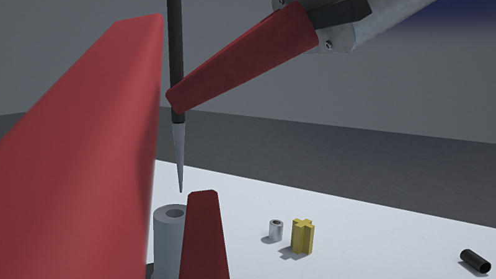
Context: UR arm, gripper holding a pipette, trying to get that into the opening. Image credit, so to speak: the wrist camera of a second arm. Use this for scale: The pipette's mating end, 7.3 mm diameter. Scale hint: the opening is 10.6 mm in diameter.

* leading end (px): (181, 192)
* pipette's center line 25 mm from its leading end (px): (179, 150)
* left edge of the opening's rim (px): (165, 213)
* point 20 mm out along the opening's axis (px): (174, 180)
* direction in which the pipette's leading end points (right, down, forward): [0.02, 0.98, 0.21]

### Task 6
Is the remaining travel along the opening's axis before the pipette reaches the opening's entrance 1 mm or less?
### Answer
no
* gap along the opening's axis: 11 mm
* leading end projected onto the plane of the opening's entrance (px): (180, 209)

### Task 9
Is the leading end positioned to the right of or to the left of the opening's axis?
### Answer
right

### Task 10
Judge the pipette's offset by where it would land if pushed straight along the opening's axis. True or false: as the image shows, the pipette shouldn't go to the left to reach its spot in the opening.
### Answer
False

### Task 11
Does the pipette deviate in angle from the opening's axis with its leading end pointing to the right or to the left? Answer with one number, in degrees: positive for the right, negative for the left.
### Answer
2

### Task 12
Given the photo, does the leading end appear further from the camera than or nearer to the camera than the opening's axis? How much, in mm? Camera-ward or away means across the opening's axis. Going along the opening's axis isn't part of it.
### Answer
5 mm further

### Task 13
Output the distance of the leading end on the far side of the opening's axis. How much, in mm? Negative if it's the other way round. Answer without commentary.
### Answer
5

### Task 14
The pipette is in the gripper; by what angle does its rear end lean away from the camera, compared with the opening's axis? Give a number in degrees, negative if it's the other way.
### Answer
1

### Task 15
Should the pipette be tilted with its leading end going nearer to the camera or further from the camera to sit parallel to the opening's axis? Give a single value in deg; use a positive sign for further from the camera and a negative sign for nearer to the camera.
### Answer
1
